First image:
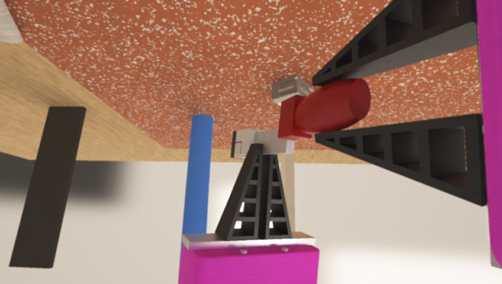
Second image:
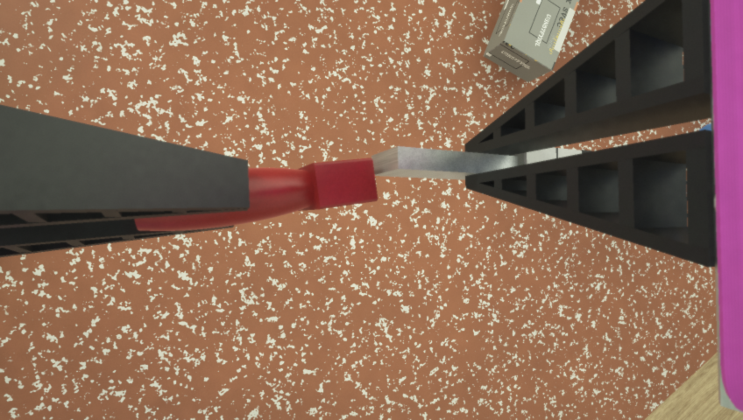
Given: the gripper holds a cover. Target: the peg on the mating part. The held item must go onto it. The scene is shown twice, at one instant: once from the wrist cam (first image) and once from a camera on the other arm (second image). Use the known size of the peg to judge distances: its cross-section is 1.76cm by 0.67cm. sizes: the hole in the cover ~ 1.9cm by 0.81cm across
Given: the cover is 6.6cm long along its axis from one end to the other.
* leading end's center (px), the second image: [359, 182]
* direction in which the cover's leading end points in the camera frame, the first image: [-0.33, 0.05, 0.94]
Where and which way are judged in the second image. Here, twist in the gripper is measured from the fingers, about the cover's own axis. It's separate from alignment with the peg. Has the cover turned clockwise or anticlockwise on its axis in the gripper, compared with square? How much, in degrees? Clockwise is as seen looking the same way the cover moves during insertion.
clockwise, 10°
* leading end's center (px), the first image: [288, 121]
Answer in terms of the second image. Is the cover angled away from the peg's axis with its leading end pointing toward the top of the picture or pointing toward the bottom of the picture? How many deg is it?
up, 8°
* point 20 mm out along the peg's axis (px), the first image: [310, 138]
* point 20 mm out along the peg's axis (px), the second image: [323, 158]
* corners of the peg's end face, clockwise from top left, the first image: [288, 126], [296, 128], [294, 153], [285, 152]
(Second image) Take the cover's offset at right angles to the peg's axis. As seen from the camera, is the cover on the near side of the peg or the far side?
far
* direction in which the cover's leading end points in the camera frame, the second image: [0.89, -0.14, 0.44]
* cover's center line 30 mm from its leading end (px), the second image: [270, 192]
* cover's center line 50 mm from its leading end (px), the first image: [336, 106]
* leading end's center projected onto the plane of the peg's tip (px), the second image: [367, 182]
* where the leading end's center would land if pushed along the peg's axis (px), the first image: [285, 121]
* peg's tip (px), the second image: [383, 161]
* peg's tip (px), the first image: [291, 140]
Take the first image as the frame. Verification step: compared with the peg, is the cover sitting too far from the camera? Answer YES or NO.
NO
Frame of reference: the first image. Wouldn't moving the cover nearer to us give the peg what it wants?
No
